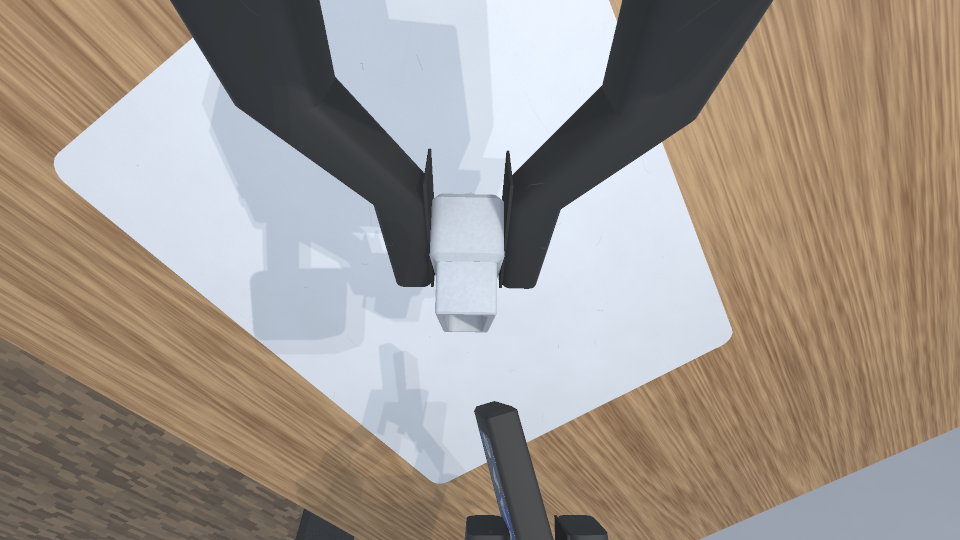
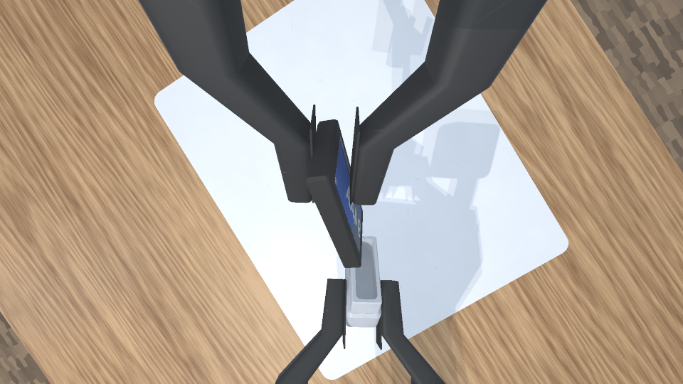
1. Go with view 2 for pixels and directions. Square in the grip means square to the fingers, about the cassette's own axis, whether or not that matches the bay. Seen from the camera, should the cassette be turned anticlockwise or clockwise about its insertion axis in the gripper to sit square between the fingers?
Anticlockwise
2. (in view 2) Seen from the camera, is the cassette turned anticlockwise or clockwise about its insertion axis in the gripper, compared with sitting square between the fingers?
Clockwise
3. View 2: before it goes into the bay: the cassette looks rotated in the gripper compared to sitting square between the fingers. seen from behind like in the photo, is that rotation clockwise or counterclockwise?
clockwise
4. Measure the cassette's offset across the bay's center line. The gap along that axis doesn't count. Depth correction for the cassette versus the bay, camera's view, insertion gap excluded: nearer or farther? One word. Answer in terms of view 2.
nearer
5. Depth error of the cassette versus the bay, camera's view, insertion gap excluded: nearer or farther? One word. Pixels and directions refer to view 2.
farther
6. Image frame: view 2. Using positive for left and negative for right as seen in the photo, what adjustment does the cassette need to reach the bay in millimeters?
-6.7 mm
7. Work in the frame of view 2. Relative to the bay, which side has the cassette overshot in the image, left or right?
Left
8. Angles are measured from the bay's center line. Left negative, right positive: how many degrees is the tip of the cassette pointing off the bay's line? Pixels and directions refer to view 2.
16°
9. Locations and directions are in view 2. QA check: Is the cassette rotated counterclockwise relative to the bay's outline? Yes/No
No
